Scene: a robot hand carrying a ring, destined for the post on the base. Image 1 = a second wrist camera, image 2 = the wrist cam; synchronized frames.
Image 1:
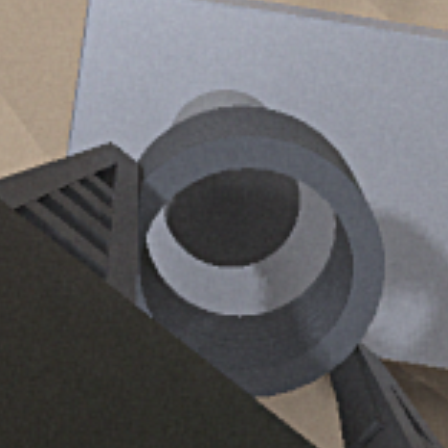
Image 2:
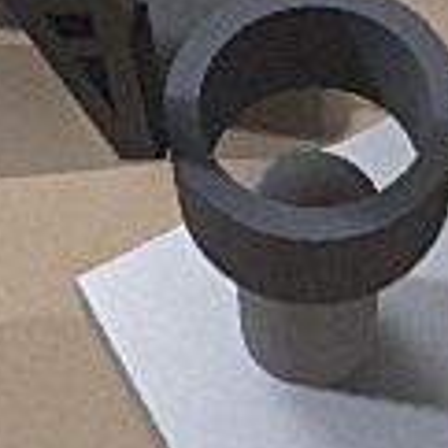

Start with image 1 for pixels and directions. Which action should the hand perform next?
It's lined up and straight, so slide it straight on.
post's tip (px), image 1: (231, 202)
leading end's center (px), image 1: (240, 226)
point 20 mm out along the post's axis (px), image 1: (236, 243)
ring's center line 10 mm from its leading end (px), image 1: (243, 249)
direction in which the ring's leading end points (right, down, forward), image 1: [0.03, -0.28, 0.96]
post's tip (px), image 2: (307, 218)
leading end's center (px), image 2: (314, 179)
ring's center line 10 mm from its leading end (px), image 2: (314, 140)
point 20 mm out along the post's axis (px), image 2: (306, 144)
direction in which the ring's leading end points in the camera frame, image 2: [0.00, 0.48, 0.88]
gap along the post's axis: 10.7 mm
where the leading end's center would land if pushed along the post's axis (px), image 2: (314, 216)
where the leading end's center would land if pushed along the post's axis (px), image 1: (237, 205)
